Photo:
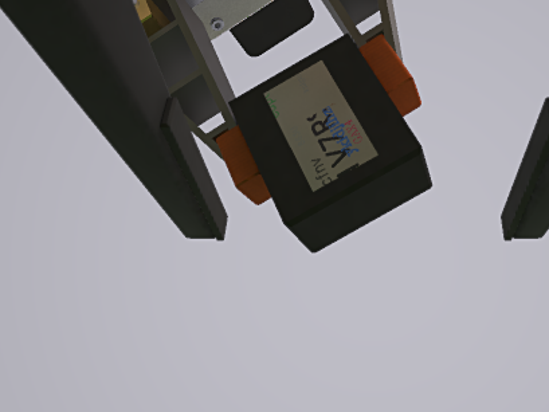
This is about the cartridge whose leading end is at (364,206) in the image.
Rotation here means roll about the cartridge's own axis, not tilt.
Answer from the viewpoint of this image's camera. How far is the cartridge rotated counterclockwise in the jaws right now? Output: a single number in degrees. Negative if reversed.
-3

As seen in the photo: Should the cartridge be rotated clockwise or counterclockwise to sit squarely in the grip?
Counterclockwise

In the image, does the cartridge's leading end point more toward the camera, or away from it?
Toward

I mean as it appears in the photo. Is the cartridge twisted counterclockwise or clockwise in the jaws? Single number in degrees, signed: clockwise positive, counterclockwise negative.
3
